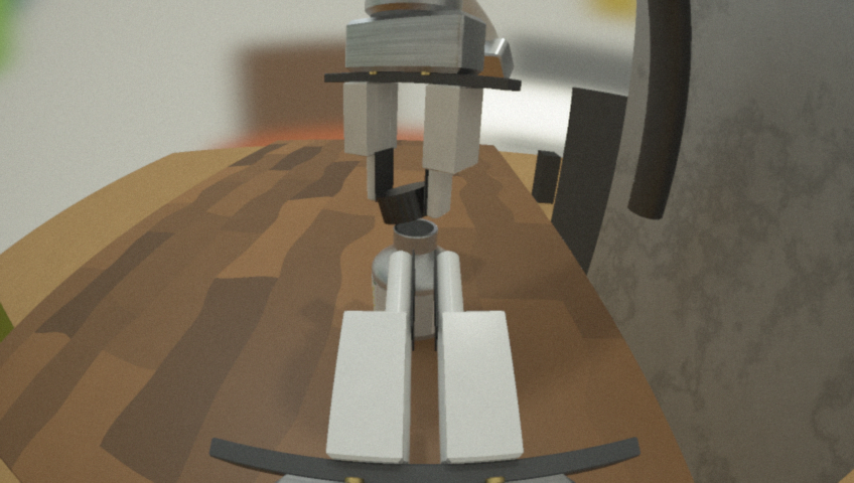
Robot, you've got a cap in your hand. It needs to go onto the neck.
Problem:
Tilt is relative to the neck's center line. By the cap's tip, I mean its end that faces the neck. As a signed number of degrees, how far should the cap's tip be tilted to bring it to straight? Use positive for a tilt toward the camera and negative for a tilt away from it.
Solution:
-11°
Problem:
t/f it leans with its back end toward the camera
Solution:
false
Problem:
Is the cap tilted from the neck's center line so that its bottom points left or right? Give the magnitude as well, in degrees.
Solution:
17° right
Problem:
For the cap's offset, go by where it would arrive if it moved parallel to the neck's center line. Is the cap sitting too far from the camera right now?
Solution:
Yes
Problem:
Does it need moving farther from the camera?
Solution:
No.
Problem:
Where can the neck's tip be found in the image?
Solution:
[415, 227]
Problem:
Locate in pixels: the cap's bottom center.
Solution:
[410, 215]
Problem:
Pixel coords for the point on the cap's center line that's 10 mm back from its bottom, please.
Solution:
[406, 199]
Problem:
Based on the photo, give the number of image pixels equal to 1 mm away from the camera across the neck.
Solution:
0.7
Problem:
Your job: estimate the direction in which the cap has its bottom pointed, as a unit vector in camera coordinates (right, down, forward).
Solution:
[0.25, 0.92, 0.30]
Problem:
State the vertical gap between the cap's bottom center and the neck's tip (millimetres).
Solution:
6.9
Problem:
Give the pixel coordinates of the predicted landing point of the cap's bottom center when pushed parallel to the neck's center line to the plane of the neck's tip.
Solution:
[410, 225]
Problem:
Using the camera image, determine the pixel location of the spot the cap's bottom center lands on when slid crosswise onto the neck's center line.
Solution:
[416, 216]
